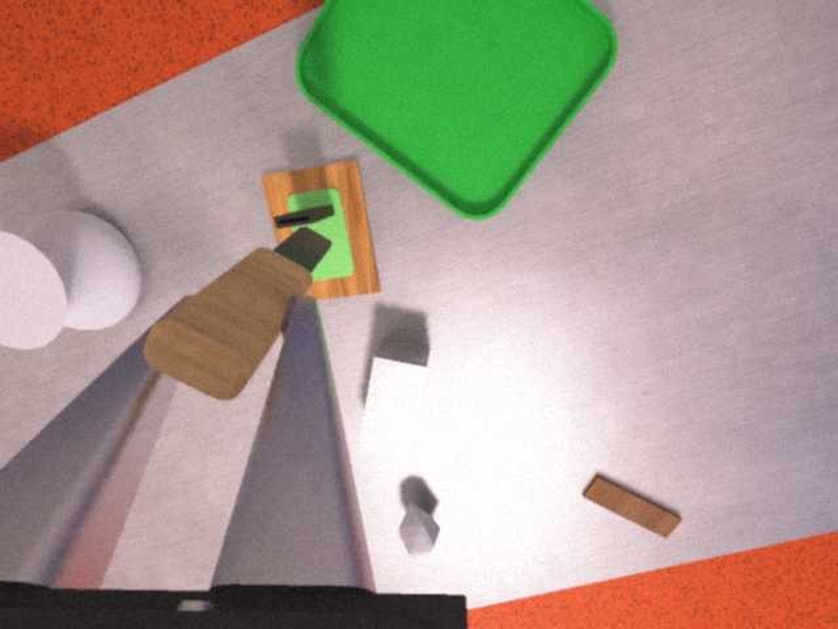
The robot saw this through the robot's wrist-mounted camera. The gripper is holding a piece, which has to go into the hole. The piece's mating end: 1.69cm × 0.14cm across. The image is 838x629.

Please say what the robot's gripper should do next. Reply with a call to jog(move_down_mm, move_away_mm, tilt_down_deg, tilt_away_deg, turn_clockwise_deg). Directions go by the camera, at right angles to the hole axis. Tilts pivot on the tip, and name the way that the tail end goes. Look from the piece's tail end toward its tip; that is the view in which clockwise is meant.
jog(-11.1, 18.8, -5, 3, -40)

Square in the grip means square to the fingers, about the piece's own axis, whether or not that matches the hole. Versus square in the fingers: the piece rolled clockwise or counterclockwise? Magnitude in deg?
Clockwise, 30.8°
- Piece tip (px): (318, 234)
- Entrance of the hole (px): (293, 220)
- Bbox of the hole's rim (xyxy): [277, 215, 309, 224]
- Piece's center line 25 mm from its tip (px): (307, 246)
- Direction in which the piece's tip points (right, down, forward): [0.01, -0.37, 0.93]
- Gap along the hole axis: 26.7 mm
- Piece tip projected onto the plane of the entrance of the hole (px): (332, 227)
